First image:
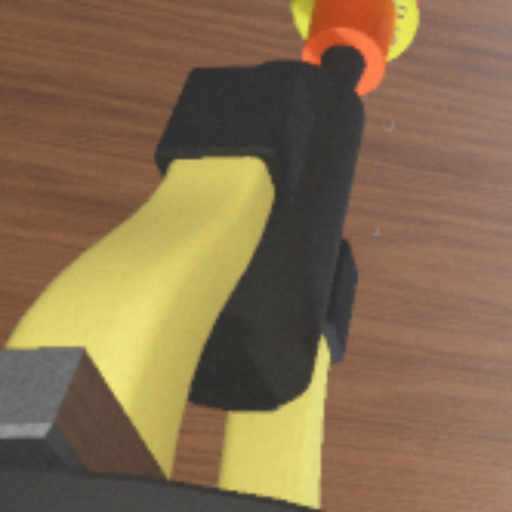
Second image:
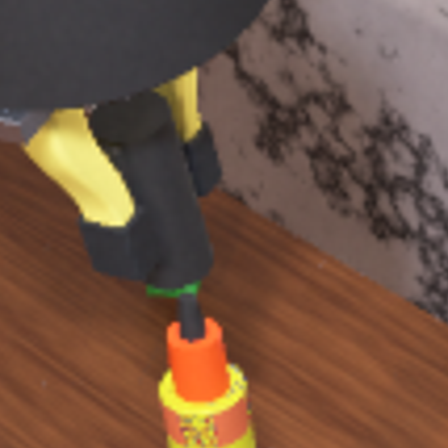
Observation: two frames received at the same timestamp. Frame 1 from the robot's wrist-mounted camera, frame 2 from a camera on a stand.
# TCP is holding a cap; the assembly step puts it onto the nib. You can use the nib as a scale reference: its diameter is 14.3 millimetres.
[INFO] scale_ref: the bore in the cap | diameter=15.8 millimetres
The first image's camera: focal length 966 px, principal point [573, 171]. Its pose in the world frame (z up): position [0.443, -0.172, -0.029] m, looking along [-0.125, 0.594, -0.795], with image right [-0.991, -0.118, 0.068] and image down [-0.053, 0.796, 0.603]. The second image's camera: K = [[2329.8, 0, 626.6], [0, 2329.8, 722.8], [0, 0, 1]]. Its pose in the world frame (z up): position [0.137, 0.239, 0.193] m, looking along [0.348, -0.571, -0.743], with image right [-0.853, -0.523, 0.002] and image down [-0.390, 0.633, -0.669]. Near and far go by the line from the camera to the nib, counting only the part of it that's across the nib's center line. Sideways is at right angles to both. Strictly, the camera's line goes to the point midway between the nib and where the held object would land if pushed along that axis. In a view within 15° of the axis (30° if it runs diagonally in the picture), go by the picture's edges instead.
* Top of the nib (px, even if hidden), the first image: [334, 100]
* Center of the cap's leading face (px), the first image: [299, 109]
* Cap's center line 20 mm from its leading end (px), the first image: [271, 209]
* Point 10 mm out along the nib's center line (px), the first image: [325, 138]
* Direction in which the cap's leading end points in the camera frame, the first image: [-0.02, -0.69, 0.72]
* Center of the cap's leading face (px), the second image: [176, 264]
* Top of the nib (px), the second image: [187, 297]
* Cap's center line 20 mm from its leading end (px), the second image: [155, 199]
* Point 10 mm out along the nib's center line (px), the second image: [181, 263]
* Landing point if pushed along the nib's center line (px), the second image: [180, 286]
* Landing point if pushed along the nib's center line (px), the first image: [306, 85]
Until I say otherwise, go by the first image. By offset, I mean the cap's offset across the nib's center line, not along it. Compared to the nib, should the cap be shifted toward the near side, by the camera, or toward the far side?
Toward the far side, 1.3 mm.
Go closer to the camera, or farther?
Farther.
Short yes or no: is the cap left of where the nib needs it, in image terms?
Yes
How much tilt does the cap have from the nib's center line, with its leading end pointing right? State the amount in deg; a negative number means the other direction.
0
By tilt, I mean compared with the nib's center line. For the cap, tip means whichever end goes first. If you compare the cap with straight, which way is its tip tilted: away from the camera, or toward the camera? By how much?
Toward the camera, 7 degrees
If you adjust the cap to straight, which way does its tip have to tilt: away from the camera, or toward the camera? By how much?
Away from the camera, 7 degrees
